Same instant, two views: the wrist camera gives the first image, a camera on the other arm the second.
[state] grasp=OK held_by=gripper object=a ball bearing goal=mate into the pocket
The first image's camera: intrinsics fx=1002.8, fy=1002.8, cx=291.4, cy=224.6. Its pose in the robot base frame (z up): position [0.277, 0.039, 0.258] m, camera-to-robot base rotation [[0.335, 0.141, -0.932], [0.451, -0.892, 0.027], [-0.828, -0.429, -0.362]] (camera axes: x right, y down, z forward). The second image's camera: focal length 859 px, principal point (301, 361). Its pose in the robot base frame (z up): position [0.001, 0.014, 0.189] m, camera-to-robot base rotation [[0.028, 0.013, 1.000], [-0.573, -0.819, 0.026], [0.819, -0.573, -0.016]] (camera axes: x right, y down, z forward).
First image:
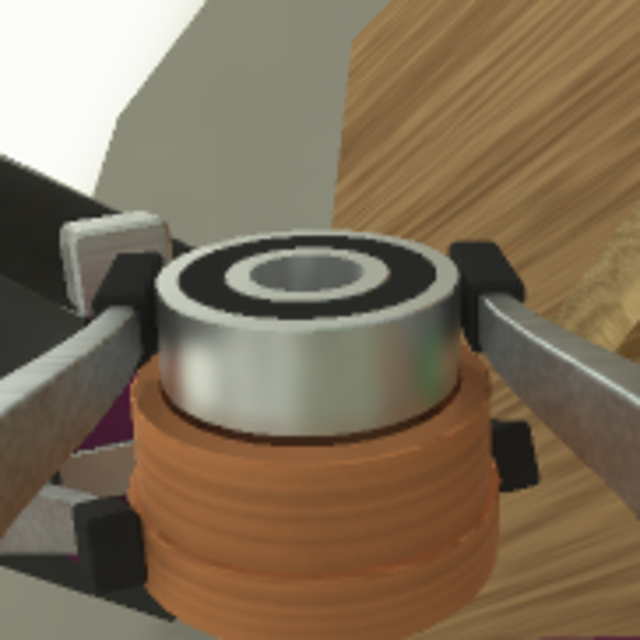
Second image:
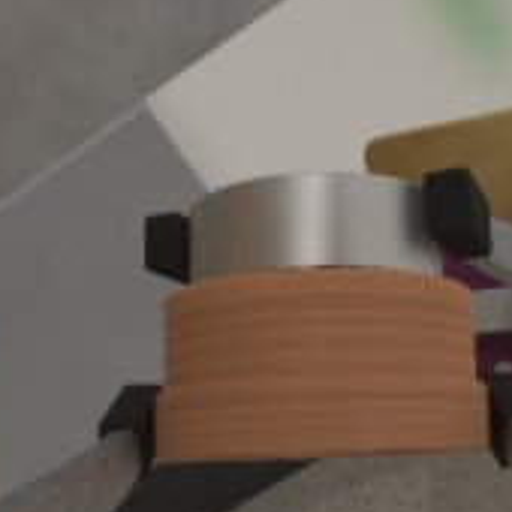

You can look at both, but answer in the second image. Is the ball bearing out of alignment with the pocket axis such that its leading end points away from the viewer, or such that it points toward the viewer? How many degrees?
0°
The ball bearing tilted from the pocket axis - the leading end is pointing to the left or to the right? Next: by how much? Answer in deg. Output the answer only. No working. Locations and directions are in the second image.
0°
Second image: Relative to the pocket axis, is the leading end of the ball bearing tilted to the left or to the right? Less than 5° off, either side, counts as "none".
none
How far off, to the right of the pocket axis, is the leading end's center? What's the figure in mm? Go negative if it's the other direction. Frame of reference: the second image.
0
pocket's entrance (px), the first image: (310, 374)
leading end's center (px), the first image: (309, 366)
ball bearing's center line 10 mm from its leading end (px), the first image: (307, 300)
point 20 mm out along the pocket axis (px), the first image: (305, 241)
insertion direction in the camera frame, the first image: [0.04, 0.96, 0.27]
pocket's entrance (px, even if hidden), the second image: (316, 302)
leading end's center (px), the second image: (316, 294)
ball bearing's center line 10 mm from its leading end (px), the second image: (314, 237)
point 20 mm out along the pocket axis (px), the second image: (313, 187)
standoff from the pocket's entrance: 1 mm
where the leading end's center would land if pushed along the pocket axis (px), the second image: (316, 302)
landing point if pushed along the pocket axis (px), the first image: (310, 374)
